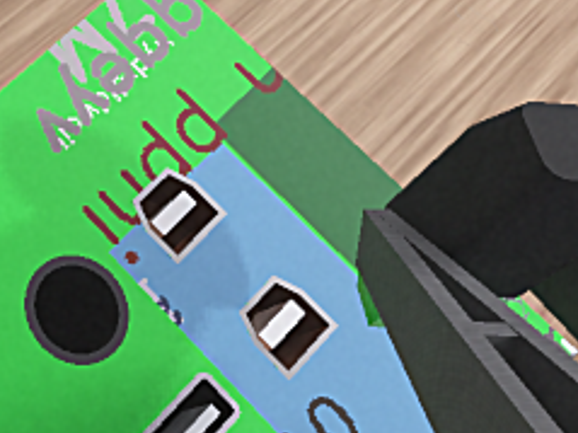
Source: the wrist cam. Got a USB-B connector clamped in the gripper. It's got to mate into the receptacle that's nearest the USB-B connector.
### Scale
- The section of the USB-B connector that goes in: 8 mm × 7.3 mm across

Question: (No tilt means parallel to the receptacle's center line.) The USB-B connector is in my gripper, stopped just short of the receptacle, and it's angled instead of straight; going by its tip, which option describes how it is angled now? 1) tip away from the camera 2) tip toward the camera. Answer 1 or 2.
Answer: 2

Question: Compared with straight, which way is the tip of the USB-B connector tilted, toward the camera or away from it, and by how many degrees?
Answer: Toward the camera, 7.5°

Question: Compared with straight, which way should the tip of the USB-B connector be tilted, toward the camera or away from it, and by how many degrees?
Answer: Away from the camera, 7.5°

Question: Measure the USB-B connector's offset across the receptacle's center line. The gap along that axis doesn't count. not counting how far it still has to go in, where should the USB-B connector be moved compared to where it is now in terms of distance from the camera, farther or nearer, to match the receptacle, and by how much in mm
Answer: nearer, 4.4 mm

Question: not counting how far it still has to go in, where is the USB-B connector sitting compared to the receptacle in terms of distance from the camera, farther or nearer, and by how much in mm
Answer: farther, 4.4 mm

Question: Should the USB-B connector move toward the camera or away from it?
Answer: toward

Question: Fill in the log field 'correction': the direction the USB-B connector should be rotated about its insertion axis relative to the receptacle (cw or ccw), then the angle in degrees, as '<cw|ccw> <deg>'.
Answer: ccw 42.5

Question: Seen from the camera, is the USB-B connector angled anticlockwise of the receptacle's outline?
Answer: No

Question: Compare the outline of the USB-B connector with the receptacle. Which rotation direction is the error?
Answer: Clockwise

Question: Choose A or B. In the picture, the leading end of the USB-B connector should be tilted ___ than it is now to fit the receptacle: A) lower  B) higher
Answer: B
